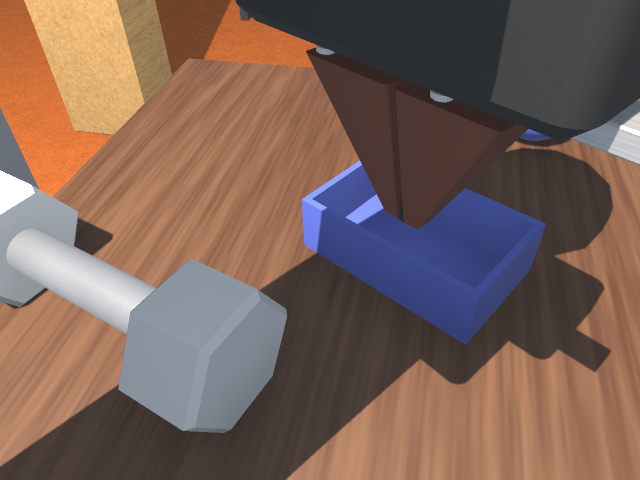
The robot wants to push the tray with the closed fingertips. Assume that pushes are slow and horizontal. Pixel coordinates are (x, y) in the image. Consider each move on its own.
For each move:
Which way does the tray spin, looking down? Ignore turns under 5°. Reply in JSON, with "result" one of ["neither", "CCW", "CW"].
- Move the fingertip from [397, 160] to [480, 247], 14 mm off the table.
{"result": "CW"}
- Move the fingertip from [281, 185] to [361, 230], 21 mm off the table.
{"result": "CCW"}
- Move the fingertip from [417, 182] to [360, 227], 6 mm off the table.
{"result": "CCW"}
